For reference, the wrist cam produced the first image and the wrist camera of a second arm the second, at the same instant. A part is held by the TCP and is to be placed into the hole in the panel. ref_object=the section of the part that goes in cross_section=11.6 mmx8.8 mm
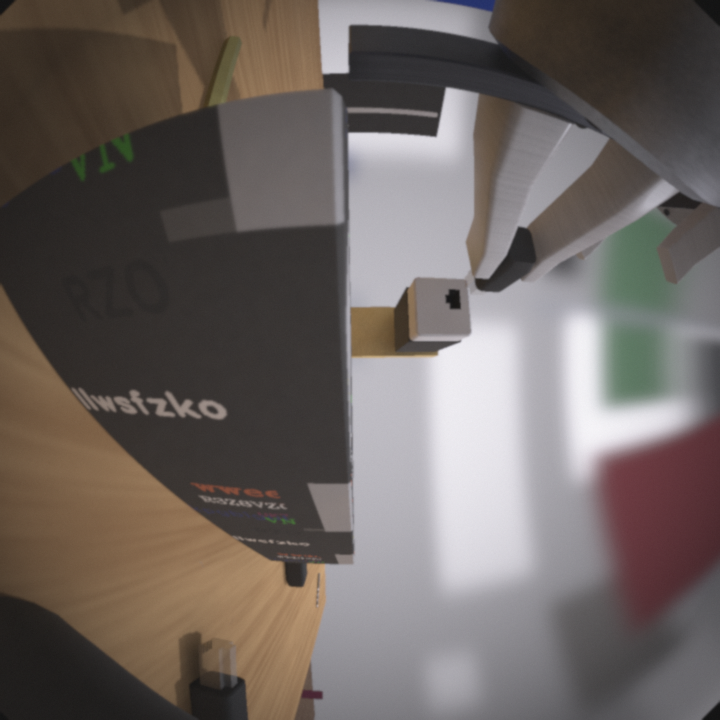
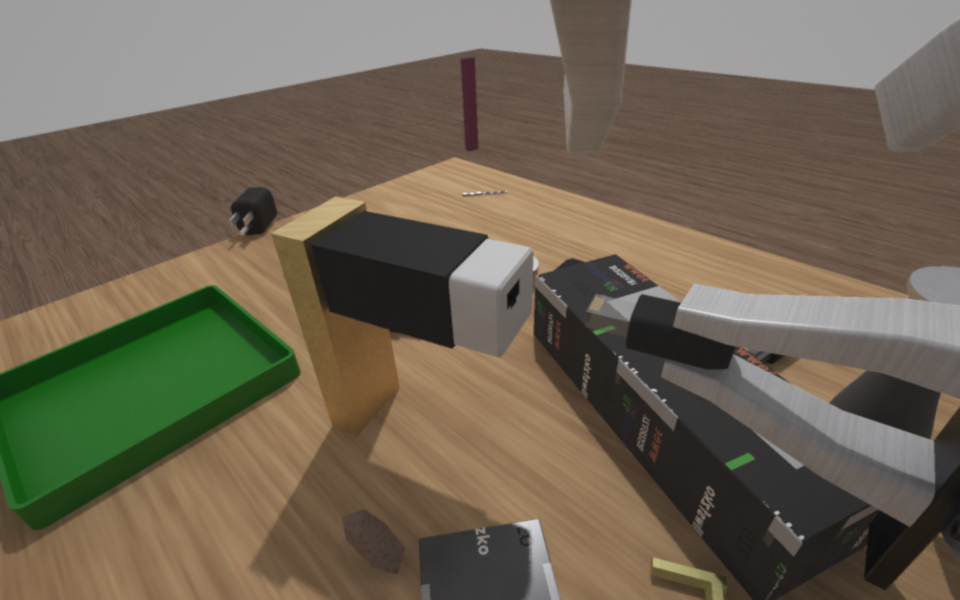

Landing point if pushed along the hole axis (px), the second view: (513, 291)
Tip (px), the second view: (590, 310)
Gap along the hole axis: 29.4 mm
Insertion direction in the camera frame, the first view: [0.00, 0.06, 1.00]
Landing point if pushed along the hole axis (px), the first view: (456, 299)
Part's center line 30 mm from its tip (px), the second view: (679, 331)
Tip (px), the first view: (474, 283)
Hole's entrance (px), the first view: (454, 299)
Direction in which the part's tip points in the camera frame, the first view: [-0.01, 0.08, 1.00]
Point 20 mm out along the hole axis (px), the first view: (466, 289)
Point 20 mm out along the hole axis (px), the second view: (564, 305)
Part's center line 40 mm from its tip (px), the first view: (513, 250)
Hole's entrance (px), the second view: (513, 293)

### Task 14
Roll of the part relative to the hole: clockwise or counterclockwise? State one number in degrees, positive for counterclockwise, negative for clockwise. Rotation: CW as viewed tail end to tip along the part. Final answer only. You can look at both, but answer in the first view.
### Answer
0

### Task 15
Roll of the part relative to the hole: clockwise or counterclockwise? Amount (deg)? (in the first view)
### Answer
0°

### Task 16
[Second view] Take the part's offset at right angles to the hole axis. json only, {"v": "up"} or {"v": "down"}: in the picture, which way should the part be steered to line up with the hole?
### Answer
{"v": "down"}

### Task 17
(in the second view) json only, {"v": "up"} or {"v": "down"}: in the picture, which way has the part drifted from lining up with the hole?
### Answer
{"v": "up"}
